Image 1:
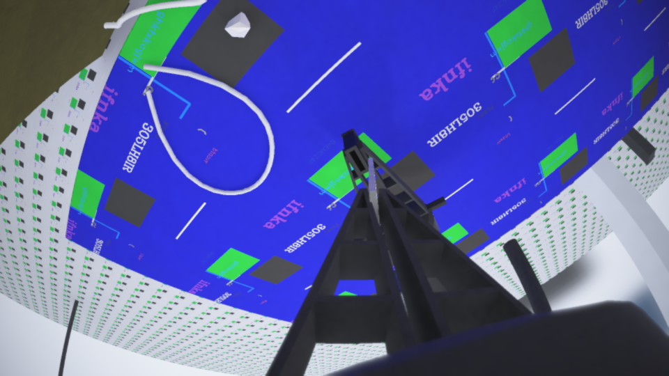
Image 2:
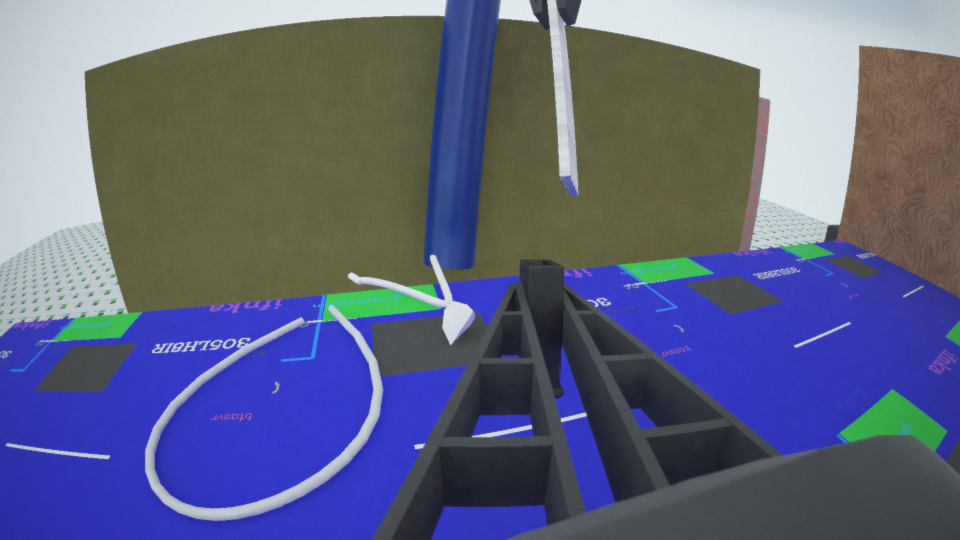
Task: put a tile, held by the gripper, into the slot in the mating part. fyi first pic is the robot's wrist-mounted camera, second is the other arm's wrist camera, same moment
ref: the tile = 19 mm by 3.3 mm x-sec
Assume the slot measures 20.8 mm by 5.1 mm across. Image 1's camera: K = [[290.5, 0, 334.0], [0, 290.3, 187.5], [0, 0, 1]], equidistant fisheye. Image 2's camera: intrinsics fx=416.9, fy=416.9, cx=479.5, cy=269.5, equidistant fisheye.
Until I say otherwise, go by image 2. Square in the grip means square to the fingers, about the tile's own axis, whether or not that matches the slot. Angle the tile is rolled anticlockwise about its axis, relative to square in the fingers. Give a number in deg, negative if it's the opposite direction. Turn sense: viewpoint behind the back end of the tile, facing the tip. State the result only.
9

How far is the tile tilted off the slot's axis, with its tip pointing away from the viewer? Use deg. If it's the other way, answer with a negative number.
-15

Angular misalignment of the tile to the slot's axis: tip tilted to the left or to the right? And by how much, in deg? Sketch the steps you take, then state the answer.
Tip at (569, 186)
50 mm back along its center line: (561, 67)
If it were straight, that would be at (565, 48)
The difference has a component of 3.5 px to the left
At about 2.72 px/mm, that's 3.5 / 2.72 = 1.3 mm
Its back end leans asin(1.3 / 50) = 1° that way, so its tip points to the right
Final answer: right, 1°

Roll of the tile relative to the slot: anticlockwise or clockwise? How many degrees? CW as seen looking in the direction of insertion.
clockwise, 21°
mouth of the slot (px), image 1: (357, 161)
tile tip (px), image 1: (372, 170)
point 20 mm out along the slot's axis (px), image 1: (359, 171)
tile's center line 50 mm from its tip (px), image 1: (373, 186)
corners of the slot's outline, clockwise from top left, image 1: (348, 152), (354, 149), (365, 169), (360, 172)
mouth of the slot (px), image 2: (540, 262)
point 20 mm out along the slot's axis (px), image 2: (540, 202)
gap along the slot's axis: 25.5 mm
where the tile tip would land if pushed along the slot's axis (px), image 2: (569, 262)
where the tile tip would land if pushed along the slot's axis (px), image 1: (368, 157)

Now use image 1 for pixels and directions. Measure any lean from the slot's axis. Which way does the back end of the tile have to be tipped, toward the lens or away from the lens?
Away from the lens

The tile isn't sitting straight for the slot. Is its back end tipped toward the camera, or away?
Toward
